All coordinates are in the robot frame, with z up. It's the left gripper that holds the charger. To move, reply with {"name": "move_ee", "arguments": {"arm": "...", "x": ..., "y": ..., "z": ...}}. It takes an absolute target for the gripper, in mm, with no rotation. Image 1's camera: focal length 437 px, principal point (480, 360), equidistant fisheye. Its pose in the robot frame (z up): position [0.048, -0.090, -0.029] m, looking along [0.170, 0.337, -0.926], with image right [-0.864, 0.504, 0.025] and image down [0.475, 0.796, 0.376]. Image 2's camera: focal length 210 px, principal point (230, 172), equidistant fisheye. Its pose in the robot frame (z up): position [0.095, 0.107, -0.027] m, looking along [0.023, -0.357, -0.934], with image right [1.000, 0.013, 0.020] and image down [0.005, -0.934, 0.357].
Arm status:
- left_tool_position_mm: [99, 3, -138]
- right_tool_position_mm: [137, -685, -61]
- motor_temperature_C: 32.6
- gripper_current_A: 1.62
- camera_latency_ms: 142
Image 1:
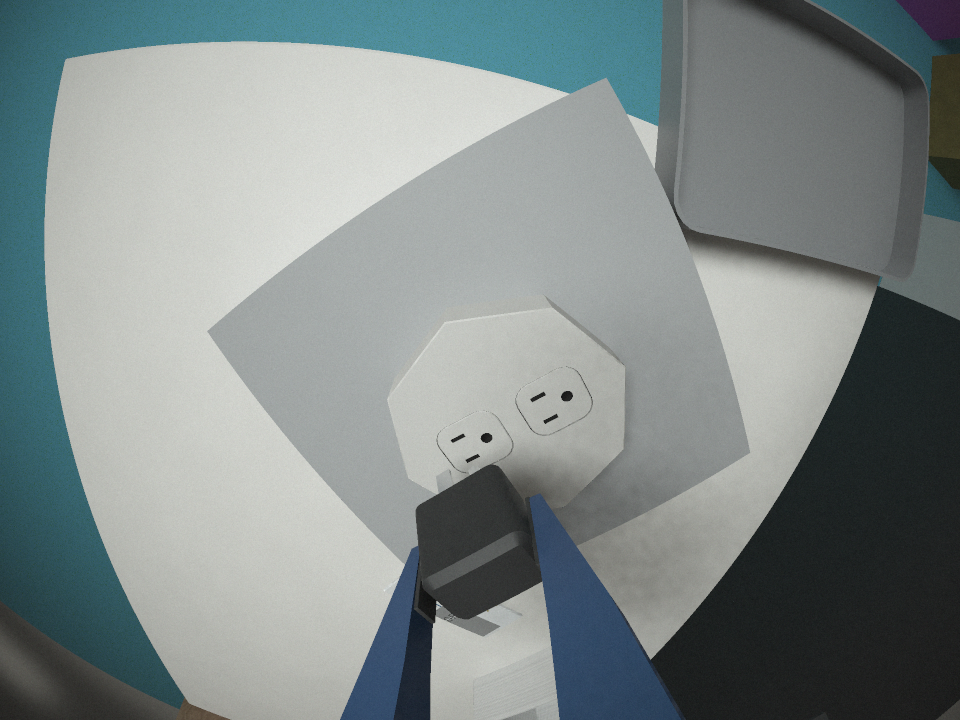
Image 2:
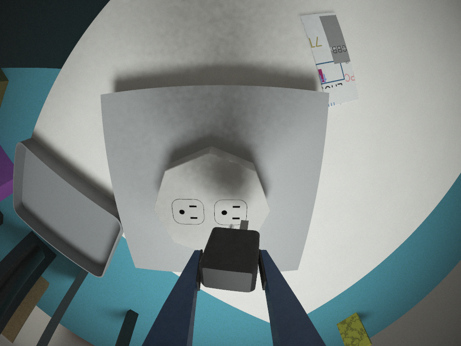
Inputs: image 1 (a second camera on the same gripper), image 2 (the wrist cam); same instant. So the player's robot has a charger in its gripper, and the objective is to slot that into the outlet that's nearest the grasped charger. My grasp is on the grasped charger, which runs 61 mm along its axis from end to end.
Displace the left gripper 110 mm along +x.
{"name": "move_ee", "arguments": {"arm": "left", "x": 209, "y": 3, "z": -138}}
